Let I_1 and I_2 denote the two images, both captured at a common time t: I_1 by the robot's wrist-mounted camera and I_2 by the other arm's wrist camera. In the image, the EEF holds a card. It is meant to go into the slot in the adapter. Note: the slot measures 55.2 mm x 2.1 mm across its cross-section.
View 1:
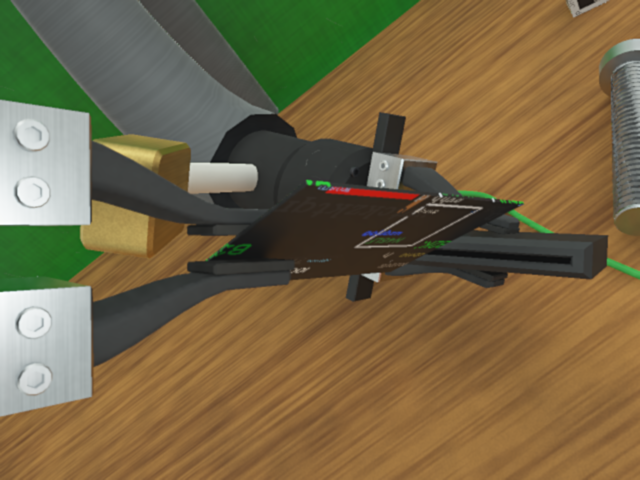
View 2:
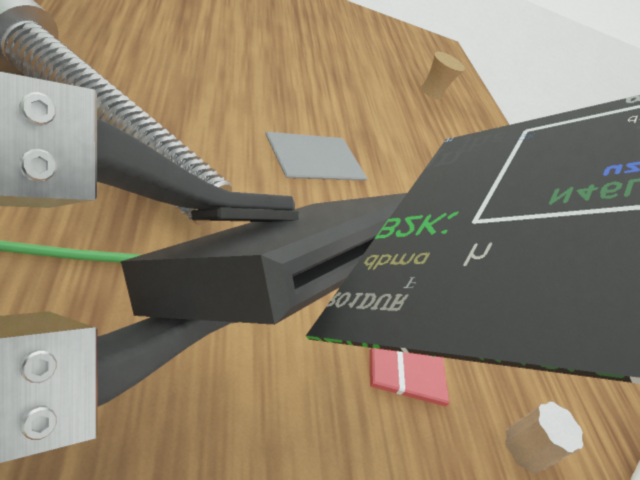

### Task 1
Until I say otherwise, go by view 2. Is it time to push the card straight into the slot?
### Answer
No. Swing the card's back end 11° away from the camera, pivoting on its tip. Turn it 27° clockwise, as seen from its back end. Shift the card 4 mm down in the image and 8 mm away from the camera. Then guide it straight in.

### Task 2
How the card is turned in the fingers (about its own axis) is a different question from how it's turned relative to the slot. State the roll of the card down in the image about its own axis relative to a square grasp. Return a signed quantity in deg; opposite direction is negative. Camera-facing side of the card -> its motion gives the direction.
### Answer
25

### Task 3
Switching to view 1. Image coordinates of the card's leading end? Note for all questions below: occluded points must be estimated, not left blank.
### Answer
[450, 240]

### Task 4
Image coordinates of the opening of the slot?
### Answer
[478, 255]

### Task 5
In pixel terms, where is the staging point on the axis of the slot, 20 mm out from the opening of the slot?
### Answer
[456, 261]

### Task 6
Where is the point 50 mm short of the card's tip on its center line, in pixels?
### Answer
[345, 242]

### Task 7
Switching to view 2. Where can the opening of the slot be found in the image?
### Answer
[378, 242]

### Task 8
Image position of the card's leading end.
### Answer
[387, 223]

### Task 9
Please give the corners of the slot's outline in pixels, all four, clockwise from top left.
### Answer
[296, 276], [430, 212], [431, 220], [298, 289]

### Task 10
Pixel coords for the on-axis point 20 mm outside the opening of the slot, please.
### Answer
[477, 237]

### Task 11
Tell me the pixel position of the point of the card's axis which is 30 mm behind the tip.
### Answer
[558, 206]

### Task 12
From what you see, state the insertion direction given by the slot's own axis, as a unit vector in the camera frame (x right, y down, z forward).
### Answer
[-0.81, 0.05, 0.59]

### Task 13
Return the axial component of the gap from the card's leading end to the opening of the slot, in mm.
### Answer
7 mm

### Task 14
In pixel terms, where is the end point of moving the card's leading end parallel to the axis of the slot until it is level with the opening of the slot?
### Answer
[356, 225]

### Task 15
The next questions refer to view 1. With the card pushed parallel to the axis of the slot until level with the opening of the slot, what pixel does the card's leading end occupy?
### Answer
[457, 239]

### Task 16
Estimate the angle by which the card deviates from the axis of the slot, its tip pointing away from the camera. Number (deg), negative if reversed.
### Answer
-10

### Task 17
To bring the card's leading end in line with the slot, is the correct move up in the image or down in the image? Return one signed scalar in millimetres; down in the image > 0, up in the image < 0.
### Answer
7
